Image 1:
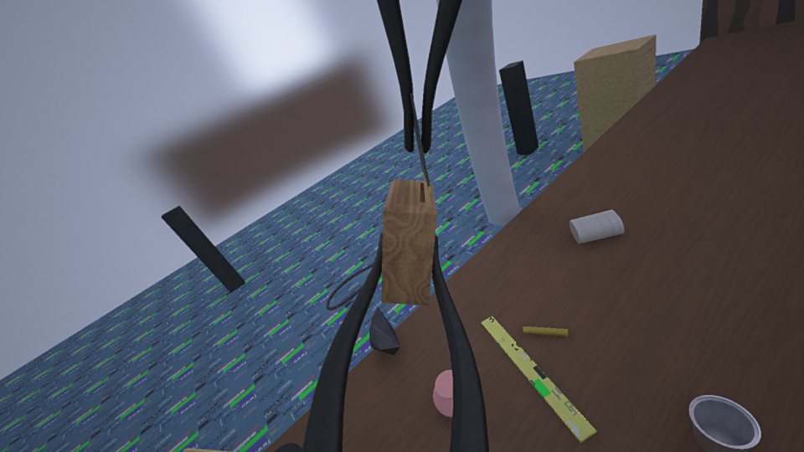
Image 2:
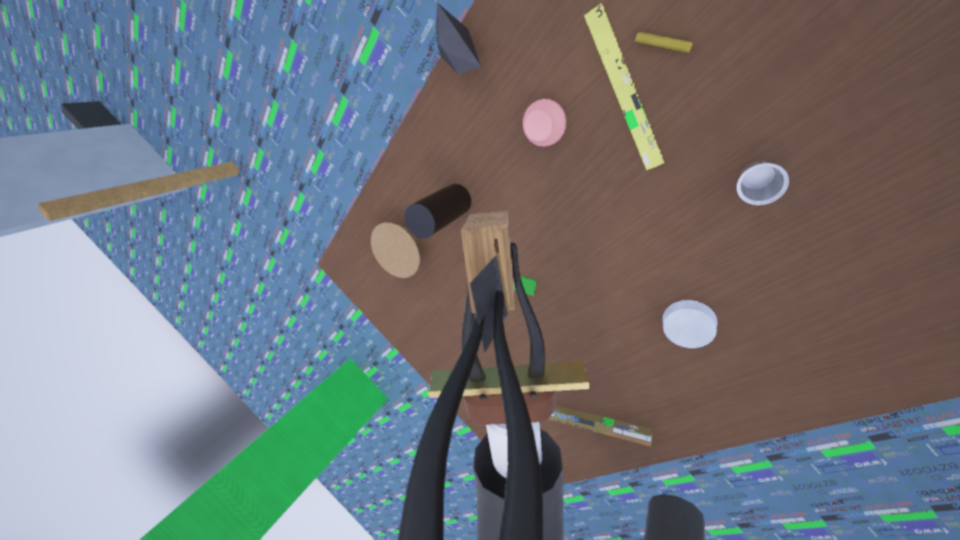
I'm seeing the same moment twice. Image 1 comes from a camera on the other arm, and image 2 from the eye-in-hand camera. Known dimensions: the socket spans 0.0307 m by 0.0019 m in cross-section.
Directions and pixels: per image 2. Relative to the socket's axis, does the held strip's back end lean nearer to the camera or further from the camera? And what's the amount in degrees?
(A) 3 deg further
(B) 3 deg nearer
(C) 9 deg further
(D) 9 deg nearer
A
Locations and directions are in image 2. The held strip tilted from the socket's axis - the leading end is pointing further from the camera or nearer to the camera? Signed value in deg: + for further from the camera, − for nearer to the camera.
-3
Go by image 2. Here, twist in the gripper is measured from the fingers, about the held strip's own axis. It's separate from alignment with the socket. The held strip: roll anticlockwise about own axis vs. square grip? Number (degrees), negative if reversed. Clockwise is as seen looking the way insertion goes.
15
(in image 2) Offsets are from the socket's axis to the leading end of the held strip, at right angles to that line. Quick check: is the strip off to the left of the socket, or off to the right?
It's off to the right.
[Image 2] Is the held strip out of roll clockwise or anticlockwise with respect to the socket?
Anticlockwise
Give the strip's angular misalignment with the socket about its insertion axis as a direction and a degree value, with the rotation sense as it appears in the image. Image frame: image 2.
anticlockwise 4 deg
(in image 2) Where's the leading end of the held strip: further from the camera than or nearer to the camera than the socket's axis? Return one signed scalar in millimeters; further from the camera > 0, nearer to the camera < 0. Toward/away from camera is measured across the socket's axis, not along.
4.8
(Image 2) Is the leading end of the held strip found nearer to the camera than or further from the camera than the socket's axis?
Further
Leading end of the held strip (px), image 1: [427, 185]
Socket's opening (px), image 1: [422, 191]
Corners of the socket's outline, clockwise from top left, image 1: [420, 182], [423, 182], [424, 202], [420, 201]
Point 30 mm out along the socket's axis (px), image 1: [427, 126]
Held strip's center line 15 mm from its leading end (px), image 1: [421, 152]
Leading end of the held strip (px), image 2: [503, 282]
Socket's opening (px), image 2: [499, 269]
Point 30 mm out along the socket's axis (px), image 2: [497, 291]
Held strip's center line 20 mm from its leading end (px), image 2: [492, 298]
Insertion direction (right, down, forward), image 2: [0.07, -0.30, 0.95]
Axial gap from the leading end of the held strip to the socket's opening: 4.7 mm
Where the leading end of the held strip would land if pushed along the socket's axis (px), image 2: [503, 279]
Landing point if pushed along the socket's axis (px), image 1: [426, 194]
